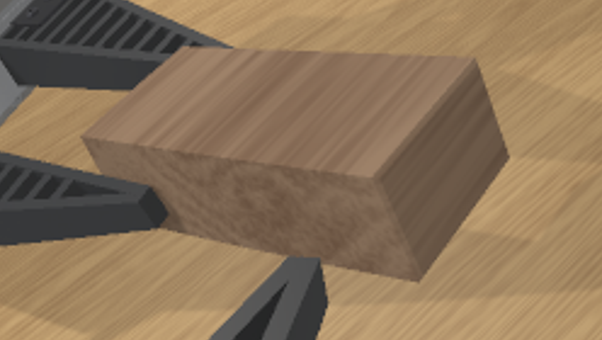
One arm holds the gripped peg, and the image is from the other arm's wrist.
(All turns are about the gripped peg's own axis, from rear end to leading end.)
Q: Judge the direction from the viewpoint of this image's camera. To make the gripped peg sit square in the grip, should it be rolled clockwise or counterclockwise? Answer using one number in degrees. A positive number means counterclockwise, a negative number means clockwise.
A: 6.8
